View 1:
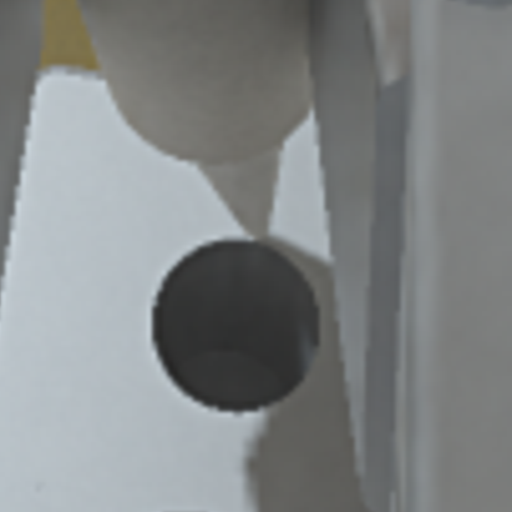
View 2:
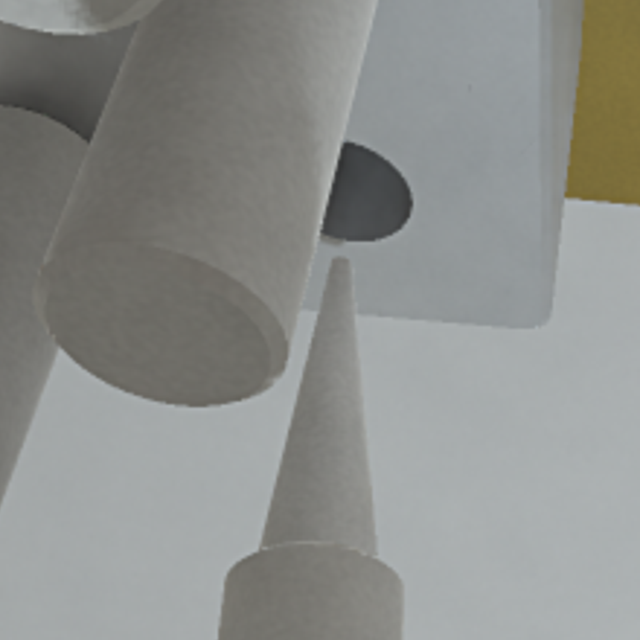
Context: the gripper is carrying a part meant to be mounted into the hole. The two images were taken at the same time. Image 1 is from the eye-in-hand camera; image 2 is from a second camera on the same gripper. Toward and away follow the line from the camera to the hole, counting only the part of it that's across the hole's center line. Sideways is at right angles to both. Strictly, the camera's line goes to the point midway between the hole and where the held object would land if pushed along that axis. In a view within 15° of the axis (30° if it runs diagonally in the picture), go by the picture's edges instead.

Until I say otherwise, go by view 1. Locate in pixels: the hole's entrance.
(235,324)
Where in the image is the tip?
(257,226)
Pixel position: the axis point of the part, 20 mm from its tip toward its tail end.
(239,154)
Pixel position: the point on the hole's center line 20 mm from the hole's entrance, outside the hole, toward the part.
(243,262)
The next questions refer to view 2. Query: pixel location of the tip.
(341,264)
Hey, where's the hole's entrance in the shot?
(343,192)
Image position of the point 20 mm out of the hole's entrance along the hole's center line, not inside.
(310,328)
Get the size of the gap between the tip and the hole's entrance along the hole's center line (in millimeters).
3.3 mm
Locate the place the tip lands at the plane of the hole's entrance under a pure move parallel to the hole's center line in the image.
(346,243)
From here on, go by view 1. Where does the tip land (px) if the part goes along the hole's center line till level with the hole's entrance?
(255,237)
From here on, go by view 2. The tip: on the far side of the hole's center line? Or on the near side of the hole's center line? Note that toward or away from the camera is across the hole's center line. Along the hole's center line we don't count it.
far side
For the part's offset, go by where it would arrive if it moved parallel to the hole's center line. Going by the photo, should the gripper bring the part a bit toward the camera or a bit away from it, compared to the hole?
A bit toward the camera, 7.7 mm.
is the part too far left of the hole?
no
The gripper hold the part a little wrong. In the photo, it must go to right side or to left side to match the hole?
Left side
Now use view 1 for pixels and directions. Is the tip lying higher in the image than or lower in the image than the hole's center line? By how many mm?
higher, 7.6 mm
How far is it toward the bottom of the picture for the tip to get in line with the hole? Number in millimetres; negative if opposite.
+7.6
